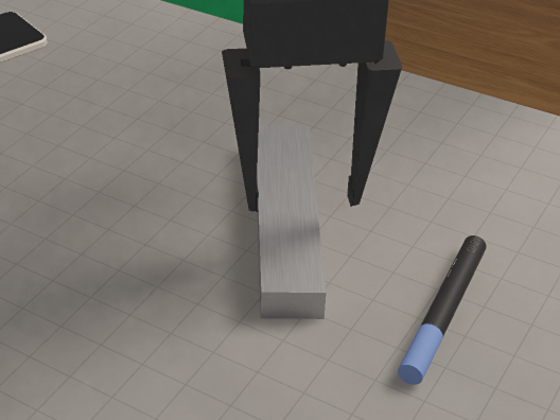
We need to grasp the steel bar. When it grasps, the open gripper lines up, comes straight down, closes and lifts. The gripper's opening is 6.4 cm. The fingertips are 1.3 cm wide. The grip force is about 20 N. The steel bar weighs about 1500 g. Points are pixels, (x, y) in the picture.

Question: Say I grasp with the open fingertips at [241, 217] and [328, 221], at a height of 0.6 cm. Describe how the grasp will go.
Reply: It's held firmly, and lifts cleanly.
